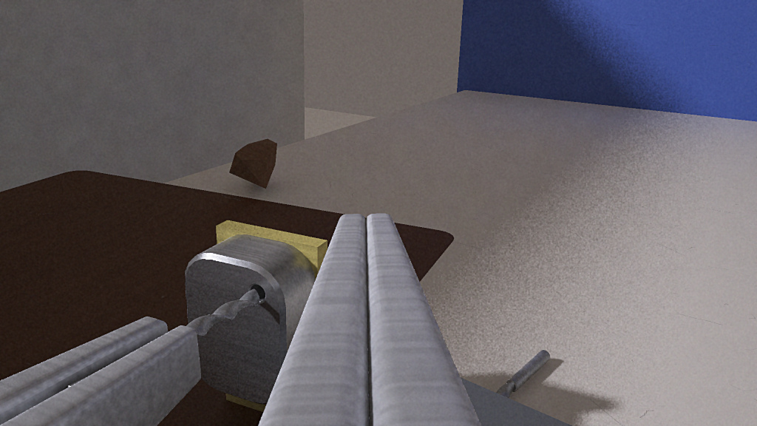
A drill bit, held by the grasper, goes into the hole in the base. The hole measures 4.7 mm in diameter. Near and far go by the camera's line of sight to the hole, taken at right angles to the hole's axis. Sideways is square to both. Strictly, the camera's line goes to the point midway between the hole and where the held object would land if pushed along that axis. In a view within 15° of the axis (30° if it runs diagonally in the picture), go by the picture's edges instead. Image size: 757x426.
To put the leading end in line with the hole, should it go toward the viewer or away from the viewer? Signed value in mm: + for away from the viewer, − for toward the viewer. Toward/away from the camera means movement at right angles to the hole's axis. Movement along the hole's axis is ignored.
0

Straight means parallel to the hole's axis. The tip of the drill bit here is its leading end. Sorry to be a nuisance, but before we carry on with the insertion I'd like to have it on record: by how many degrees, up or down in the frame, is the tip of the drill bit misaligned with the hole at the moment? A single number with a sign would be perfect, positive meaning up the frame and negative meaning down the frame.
-4°

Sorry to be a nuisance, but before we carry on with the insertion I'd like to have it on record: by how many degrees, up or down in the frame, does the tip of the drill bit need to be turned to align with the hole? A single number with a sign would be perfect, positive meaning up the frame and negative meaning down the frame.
+4°

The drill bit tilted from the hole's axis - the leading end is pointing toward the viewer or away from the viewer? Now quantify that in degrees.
away, 5 degrees
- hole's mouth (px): (256, 293)
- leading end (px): (256, 296)
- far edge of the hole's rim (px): (251, 297)
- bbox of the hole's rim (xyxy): [249, 285, 264, 302]
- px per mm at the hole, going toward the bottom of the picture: 3.8
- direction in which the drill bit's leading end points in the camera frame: [0.40, -0.19, 0.90]
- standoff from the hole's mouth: 0 mm
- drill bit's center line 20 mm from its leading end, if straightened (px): (206, 331)
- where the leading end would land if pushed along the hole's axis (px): (256, 296)
